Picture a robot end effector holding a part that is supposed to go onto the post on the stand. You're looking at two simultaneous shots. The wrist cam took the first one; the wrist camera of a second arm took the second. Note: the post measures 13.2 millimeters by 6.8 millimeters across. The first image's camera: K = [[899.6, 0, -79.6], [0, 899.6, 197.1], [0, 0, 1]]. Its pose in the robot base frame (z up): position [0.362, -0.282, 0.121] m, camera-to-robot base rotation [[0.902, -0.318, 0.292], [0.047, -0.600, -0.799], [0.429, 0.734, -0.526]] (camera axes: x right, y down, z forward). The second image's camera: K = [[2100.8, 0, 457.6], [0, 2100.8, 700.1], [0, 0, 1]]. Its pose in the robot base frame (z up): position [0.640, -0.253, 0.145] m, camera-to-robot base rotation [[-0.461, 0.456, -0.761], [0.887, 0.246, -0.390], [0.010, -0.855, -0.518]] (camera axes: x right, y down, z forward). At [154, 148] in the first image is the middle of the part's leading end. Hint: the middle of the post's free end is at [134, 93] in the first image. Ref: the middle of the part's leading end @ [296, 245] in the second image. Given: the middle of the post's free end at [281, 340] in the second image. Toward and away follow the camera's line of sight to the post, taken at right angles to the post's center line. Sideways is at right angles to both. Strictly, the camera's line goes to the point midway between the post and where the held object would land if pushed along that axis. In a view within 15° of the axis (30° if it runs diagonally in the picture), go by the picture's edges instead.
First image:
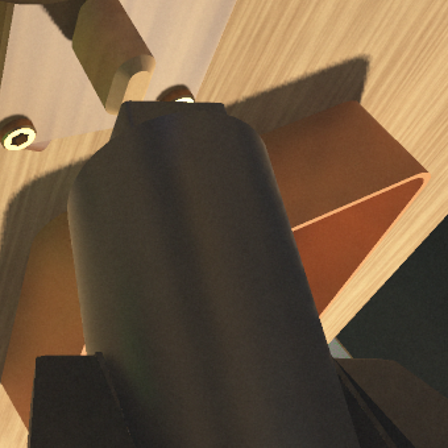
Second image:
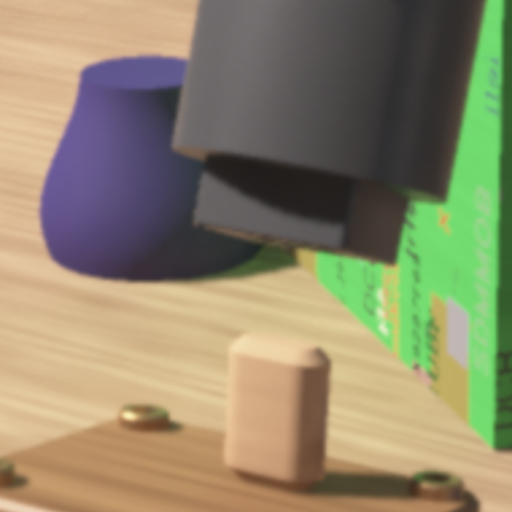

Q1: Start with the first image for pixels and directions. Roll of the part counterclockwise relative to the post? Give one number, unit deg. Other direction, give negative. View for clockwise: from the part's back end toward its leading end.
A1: 0.0
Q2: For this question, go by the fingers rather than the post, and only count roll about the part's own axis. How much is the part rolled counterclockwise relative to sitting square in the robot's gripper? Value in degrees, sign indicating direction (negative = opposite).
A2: 0.0
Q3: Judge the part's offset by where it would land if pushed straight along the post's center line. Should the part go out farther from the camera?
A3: Yes
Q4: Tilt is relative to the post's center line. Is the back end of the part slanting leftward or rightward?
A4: It slants leftward.
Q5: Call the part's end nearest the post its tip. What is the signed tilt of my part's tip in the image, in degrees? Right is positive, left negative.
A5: 13.0°
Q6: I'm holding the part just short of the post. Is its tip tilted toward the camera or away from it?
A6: Away from the camera.
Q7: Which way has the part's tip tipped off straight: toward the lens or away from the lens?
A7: Away from the lens, by 8.0°.
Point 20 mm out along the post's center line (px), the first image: [192, 194]
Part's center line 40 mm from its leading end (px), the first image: [210, 405]
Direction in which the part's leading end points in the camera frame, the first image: [-0.01, -0.80, 0.60]
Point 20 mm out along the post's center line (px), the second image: [290, 172]
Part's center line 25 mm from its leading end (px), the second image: [335, 33]
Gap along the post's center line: 1.12 cm
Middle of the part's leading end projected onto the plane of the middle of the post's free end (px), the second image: [290, 338]
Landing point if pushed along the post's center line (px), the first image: [124, 94]
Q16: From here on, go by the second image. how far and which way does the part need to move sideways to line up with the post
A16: 1.1 mm left
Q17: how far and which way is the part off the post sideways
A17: 1.1 mm right
